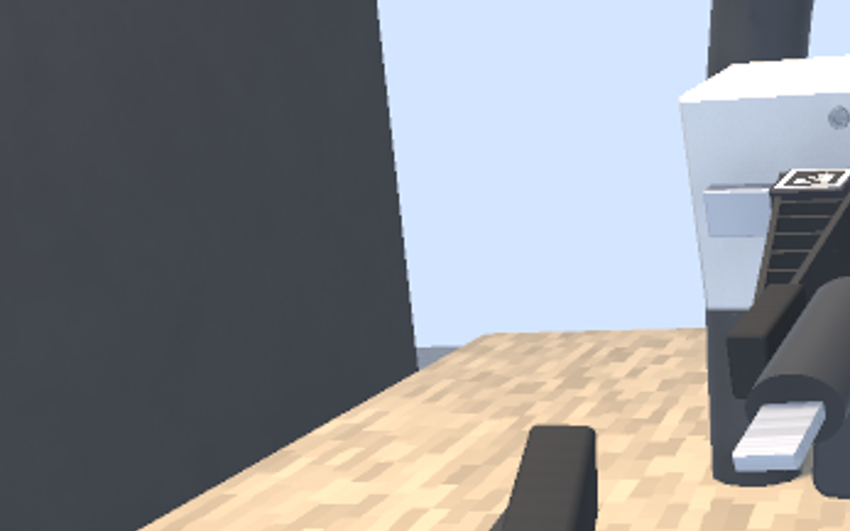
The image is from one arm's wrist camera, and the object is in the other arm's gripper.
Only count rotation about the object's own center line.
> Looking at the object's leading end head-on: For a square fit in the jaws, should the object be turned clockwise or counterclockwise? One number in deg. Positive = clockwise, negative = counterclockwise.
6

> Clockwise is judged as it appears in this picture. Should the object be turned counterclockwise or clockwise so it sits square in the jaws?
clockwise
